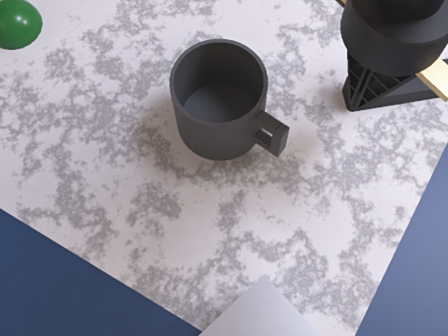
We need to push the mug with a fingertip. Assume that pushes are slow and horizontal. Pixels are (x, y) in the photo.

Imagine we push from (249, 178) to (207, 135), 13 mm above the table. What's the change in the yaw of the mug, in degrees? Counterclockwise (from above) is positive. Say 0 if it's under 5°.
-38
